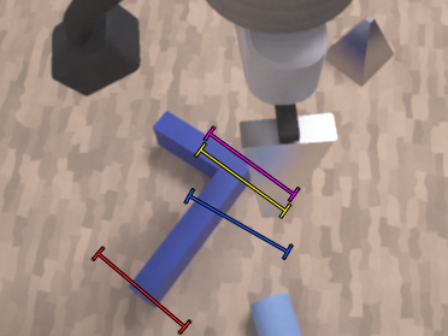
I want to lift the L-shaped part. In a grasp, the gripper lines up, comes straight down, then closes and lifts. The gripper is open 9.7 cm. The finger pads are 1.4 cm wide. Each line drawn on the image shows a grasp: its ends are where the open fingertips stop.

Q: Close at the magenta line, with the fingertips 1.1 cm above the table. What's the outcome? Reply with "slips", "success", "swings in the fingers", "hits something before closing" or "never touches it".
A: slips
